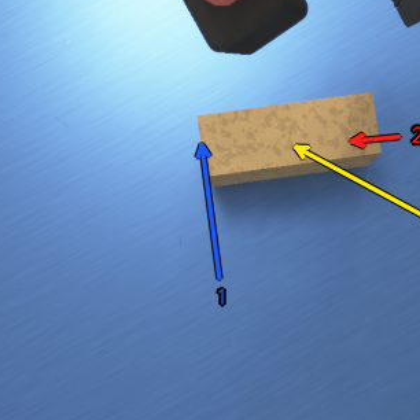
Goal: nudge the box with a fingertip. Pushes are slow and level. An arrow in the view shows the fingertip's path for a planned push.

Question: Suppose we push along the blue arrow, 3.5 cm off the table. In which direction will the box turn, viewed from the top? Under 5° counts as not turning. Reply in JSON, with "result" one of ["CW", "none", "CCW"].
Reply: {"result": "CW"}
